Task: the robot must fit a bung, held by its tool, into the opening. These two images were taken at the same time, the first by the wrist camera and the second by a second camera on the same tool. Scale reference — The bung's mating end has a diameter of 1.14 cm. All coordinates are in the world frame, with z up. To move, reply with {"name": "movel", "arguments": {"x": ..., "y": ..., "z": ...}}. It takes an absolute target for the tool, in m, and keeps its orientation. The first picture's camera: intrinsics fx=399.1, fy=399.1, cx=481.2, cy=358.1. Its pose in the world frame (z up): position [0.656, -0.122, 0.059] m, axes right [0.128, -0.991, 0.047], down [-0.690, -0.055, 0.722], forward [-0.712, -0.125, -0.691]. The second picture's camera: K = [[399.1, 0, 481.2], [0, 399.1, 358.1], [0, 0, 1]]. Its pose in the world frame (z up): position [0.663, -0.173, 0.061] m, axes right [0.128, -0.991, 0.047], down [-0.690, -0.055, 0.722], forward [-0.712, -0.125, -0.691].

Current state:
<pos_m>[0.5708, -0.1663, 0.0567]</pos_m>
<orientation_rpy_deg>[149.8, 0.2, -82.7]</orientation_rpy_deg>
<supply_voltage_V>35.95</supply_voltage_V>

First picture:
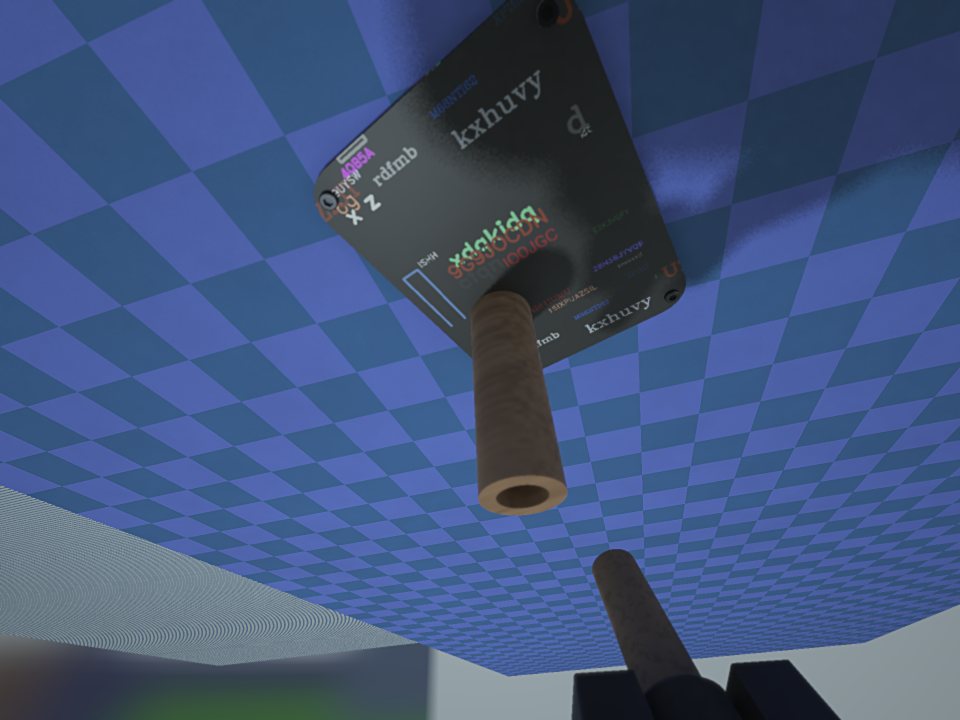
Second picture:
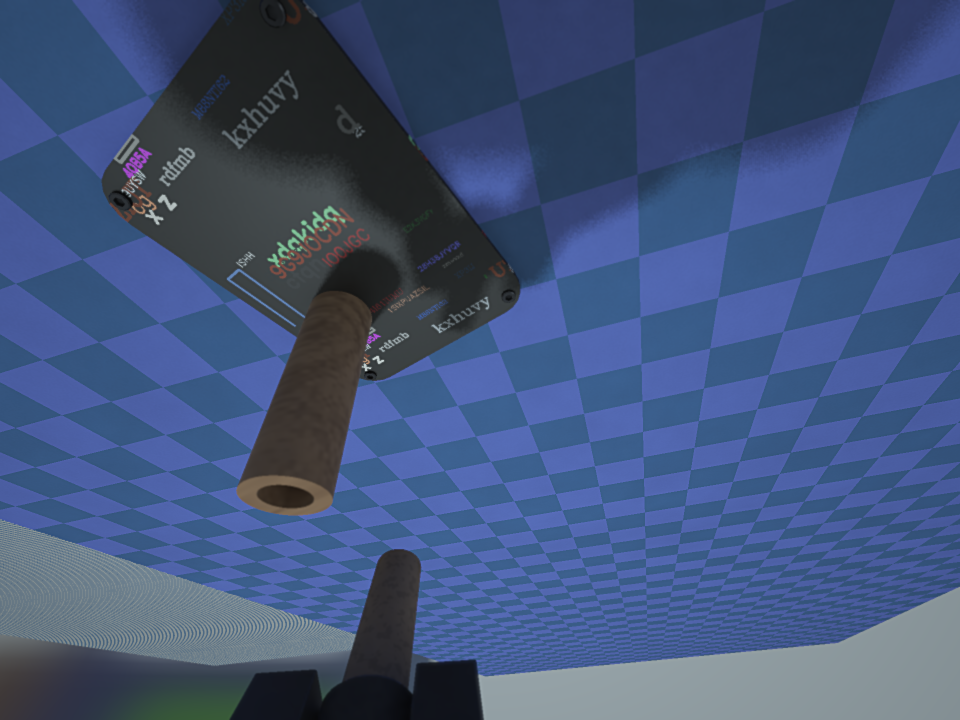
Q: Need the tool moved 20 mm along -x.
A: {"name": "movel", "arguments": {"x": 0.5508, "y": -0.1663, "z": 0.0567}}
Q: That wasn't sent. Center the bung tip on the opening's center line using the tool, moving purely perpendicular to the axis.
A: {"name": "movel", "arguments": {"x": 0.5880, "y": -0.1417, "z": 0.0567}}
